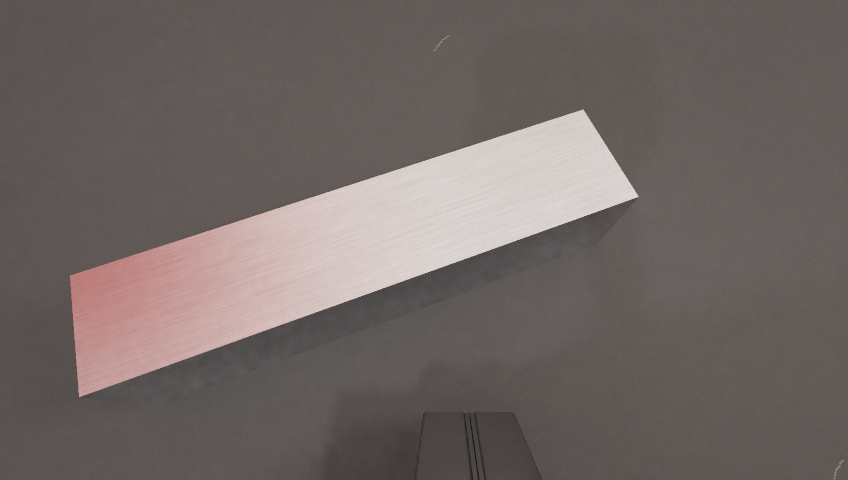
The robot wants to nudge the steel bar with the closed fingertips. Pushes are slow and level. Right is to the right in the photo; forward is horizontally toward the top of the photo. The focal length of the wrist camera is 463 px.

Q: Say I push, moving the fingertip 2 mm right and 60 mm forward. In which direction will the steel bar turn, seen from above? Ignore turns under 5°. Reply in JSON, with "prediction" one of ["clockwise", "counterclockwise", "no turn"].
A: {"prediction": "counterclockwise"}

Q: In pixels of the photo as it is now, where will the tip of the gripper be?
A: (465, 226)
